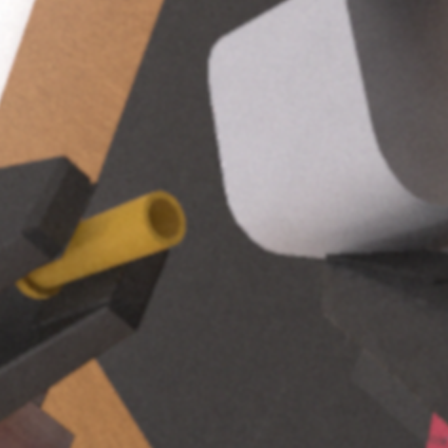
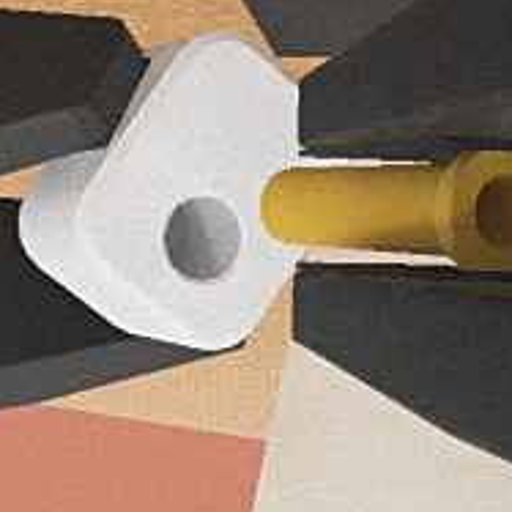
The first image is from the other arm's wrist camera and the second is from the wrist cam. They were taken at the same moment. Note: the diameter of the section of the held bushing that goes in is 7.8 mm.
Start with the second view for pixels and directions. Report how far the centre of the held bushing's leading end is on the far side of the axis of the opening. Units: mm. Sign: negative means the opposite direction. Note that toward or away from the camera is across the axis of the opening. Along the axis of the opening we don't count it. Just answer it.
-1.7
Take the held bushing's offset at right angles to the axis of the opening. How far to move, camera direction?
1.7 mm away from the camera.
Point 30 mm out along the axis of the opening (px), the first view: [117, 207]
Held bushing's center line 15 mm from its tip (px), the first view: [97, 243]
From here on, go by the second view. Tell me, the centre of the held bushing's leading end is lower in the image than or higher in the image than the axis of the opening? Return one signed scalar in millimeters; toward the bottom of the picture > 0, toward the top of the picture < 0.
-3.7
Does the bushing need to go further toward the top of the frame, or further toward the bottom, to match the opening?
Further toward the bottom
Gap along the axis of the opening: 22.8 mm
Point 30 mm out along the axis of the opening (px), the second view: [347, 245]
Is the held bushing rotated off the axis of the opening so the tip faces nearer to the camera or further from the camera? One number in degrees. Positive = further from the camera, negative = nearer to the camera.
-1
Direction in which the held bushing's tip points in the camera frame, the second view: [-0.31, -0.05, 0.95]
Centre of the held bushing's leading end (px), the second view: [293, 206]
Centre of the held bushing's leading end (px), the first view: [164, 218]
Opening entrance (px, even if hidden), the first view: [272, 137]
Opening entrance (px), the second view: [205, 238]
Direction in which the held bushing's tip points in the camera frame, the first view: [0.59, -0.29, -0.75]
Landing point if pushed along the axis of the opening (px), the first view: [288, 167]
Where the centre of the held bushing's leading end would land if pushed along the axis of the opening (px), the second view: [192, 206]
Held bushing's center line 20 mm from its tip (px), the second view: [418, 209]
